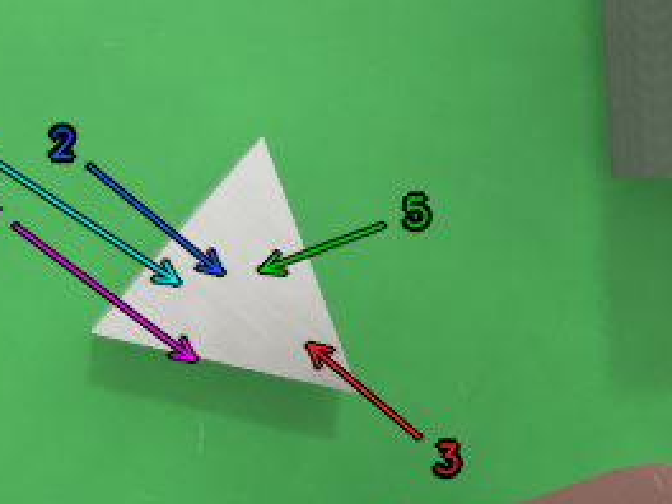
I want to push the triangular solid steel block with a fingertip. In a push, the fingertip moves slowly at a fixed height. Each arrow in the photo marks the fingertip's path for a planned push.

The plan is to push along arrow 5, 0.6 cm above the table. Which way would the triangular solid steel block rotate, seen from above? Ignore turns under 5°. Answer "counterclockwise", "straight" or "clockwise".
straight
